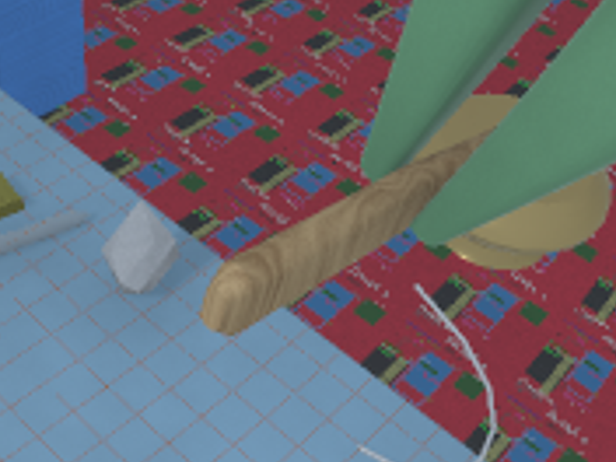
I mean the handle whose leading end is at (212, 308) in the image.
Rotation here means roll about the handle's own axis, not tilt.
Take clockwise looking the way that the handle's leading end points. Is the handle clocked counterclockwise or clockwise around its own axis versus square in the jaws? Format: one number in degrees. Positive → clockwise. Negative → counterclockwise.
18
